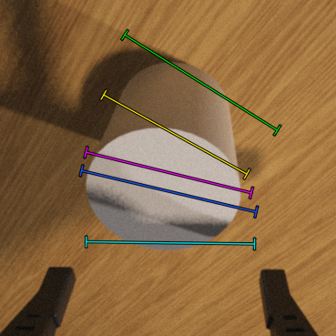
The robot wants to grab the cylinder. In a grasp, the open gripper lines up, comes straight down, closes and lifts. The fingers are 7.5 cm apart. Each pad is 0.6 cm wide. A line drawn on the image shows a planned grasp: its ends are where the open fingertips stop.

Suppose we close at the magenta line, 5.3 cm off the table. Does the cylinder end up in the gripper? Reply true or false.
true
